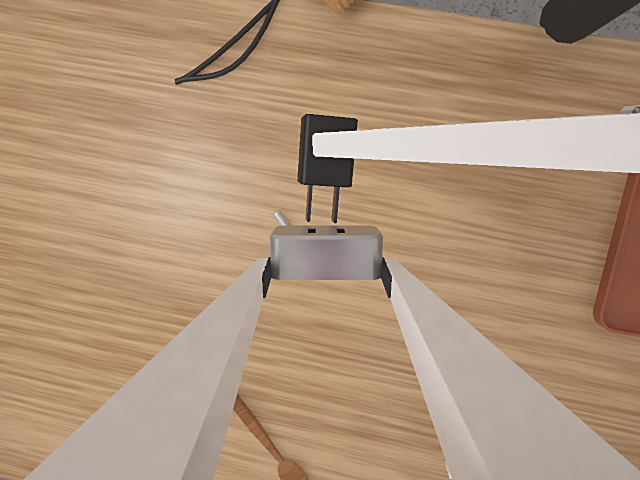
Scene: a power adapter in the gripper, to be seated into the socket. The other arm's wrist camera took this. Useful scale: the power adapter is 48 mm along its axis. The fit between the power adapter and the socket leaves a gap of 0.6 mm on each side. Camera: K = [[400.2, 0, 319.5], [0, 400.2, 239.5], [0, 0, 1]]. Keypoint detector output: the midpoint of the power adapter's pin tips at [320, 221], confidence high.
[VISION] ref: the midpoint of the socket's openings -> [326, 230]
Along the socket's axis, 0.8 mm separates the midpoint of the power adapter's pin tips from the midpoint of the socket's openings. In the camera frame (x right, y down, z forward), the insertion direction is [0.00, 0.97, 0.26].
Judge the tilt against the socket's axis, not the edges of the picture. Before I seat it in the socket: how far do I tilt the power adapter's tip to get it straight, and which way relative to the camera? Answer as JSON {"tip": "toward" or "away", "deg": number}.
{"tip": "away", "deg": 3}

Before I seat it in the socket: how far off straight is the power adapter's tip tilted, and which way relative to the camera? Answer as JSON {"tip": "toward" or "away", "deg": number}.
{"tip": "toward", "deg": 3}

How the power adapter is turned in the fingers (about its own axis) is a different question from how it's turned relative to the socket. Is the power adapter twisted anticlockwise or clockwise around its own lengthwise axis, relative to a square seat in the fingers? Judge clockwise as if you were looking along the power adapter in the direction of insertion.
anticlockwise

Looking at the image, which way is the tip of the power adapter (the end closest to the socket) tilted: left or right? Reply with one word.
left

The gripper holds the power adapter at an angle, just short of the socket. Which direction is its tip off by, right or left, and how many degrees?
Left, 4 degrees

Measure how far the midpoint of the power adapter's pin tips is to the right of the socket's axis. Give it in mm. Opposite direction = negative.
-2

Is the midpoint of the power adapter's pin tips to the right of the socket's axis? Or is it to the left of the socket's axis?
left

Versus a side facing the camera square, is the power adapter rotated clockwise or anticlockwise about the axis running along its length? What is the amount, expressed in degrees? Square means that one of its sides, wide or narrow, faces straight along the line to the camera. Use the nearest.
10° anticlockwise

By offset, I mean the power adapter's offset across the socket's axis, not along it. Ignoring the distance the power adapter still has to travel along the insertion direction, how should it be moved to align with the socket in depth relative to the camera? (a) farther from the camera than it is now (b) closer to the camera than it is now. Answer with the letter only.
b

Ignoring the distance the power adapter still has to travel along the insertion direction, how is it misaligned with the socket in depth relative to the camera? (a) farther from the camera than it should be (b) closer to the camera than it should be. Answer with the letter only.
a
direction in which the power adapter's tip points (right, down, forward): [-0.08, 0.98, 0.20]
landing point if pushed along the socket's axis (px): [320, 223]
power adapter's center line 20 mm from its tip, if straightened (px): [320, 179]
